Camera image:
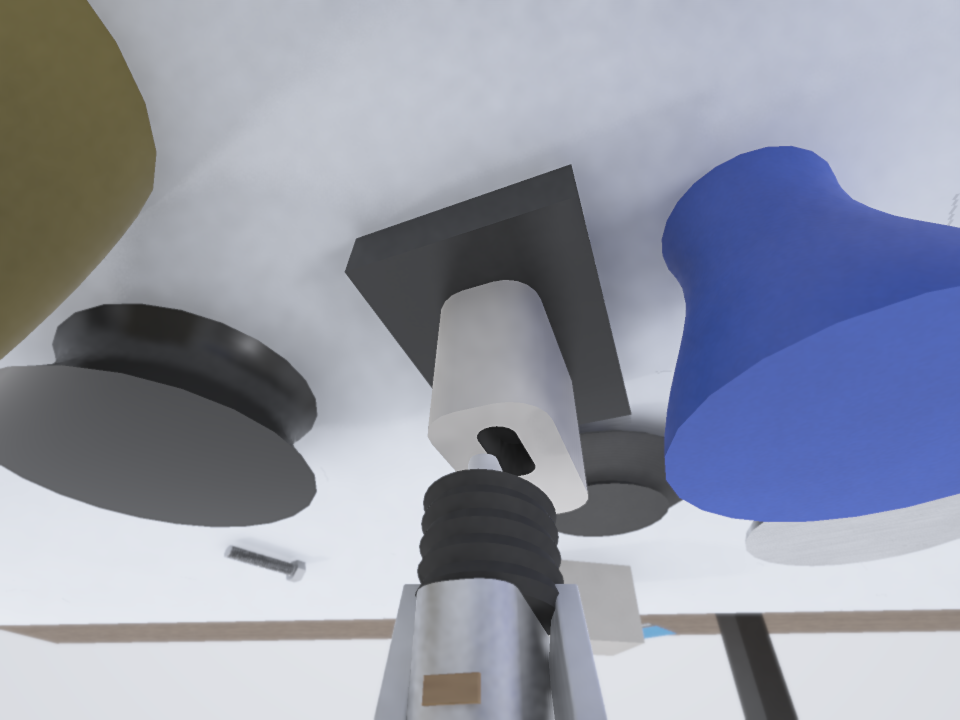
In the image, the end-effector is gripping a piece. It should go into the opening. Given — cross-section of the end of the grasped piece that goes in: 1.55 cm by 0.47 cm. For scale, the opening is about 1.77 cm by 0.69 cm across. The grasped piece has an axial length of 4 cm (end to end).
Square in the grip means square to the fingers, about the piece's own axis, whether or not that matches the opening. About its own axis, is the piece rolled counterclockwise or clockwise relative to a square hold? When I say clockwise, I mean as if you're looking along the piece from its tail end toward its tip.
Counterclockwise
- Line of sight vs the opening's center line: 60 degrees
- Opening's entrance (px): x=507, y=453
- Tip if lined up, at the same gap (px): x=508, y=479
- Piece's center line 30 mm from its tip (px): x=494, y=694
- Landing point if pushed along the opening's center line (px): x=491, y=450
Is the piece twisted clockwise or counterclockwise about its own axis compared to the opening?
Clockwise
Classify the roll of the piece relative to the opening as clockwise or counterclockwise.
Clockwise
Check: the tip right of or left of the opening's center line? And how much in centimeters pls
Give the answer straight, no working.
Left, 0.29 cm
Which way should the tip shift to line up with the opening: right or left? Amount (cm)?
Right, 0.29 cm
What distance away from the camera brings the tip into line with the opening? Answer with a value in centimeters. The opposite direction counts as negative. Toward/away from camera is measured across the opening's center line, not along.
0.11
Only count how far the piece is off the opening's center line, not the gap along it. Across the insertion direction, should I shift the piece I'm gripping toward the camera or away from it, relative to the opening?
I should shift it away from the camera.
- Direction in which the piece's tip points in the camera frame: [-0.01, -0.74, 0.67]
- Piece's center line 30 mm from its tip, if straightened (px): x=490, y=695
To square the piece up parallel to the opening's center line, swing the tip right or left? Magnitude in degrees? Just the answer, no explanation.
Right, 1 degree
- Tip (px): x=491, y=476
